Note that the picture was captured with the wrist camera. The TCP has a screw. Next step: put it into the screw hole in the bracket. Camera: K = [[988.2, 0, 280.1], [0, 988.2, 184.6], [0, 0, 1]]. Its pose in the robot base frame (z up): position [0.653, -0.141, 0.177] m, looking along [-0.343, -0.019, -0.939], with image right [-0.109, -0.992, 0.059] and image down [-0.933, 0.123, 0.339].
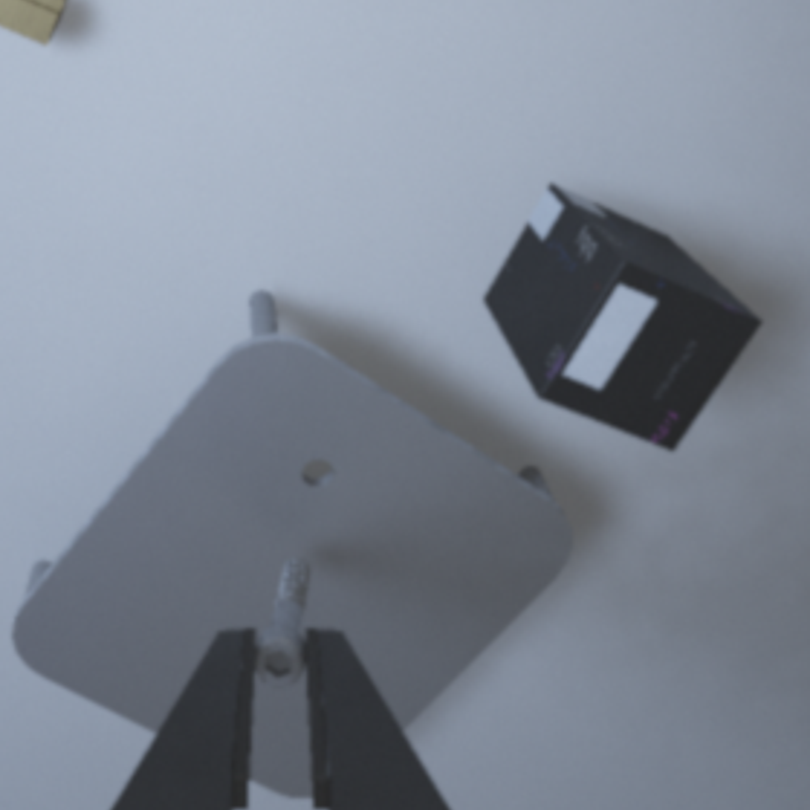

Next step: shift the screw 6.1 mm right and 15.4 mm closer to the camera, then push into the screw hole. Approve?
No. Tilt the screw's rear end 7 degrees right and 20 degrees farther from the camera, pivoting on its leading end. Then make that move, and guide it straight in.
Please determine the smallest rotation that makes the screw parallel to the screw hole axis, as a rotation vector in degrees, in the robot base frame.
[7, -19, 0]
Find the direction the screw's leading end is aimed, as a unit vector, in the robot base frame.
[-0.33, -0.12, -0.94]
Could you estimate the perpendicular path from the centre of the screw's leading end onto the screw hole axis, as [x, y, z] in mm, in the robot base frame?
[15.4, -6.0, 0.0]
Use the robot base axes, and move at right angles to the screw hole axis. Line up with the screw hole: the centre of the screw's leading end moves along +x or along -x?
+x
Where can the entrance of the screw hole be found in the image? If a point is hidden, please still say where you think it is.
[317, 473]
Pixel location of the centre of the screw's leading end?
[297, 570]
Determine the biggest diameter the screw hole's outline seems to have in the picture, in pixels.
32 px
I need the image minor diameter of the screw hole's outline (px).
27 px
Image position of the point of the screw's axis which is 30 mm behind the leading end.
[281, 649]
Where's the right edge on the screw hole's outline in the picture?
[333, 471]
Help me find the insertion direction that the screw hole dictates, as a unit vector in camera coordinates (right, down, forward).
[-0.06, -0.34, 0.94]
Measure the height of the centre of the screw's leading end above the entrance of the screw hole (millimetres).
7.5 mm
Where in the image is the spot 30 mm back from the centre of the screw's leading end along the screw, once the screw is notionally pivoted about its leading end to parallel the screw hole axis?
[311, 704]
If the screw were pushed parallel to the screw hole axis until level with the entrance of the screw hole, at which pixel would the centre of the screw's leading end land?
[294, 543]
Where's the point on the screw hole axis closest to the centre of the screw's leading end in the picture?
[321, 498]
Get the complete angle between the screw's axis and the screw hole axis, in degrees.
21 degrees
